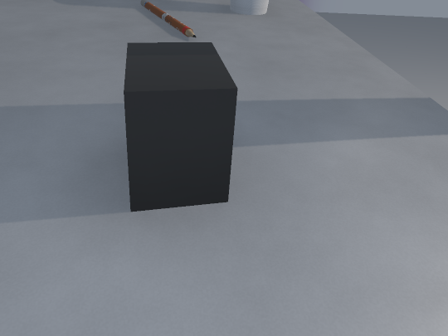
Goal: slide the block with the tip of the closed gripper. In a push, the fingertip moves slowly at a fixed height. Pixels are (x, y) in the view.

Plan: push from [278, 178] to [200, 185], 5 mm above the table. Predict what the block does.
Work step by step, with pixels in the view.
In the view, it goes mostly left.
The center of mass is at [175, 118]. Projected to the push's height, it's at [175, 157].
The push's line passes below the center of mass.
Pushing left, below the center of mass, turns it clockwise.
Answer: It slides, and turns clockwise by about 25° (seen from above).
